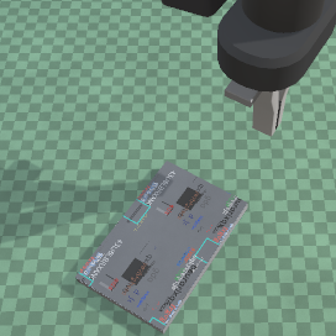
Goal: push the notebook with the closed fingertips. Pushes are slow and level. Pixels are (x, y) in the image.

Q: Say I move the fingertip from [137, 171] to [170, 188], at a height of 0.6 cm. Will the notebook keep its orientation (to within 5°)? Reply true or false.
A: false
